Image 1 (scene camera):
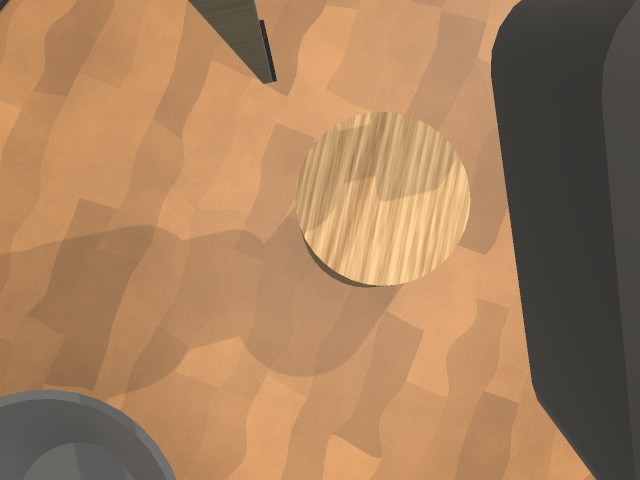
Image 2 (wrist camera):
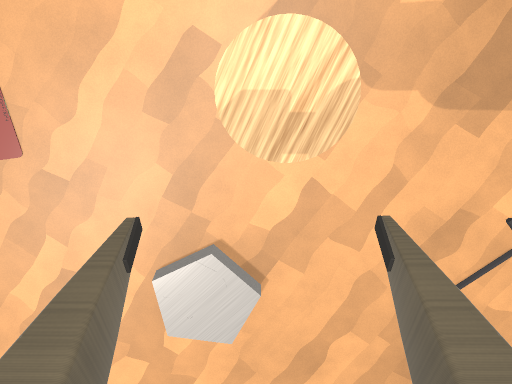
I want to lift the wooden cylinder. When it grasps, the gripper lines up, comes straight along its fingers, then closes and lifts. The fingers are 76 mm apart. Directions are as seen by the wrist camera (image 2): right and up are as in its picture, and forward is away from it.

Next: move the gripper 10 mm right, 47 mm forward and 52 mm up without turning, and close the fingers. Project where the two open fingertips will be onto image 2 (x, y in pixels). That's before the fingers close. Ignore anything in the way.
[192, 94] and [367, 93]

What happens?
It's held firmly, and lifts cleanly.
